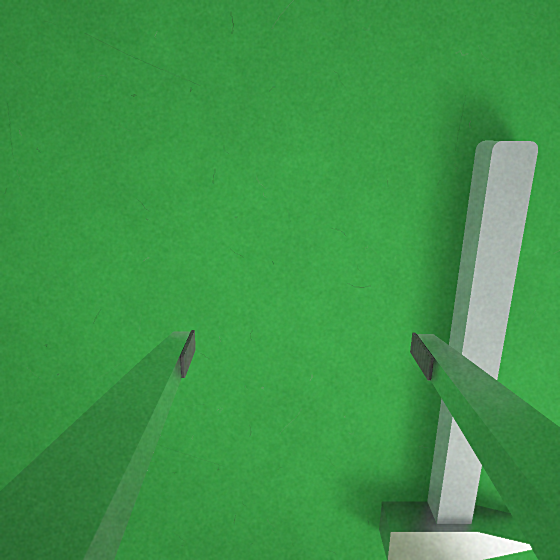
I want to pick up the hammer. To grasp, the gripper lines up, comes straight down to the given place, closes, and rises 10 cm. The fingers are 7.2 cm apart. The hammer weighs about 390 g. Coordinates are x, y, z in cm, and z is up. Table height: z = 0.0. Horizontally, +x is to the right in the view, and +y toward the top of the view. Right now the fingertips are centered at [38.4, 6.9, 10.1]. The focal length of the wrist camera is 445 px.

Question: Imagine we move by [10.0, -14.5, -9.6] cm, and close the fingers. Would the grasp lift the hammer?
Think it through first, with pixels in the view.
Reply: Open fingertips: [392, 480] and [504, 481]
Their height above the table: 0.5 cm
Way in: clear.
The fingers overlap it by 1.3 cm from their tips.
Width at the pads: 2.1 cm
Once gripped, the pads press on it head-on.
Weight: about 390 g
Center of mass: [446, 508], 1.5 cm horizontally from the middle of where it's gripped
The pads can hold that.
Answer: Yes.
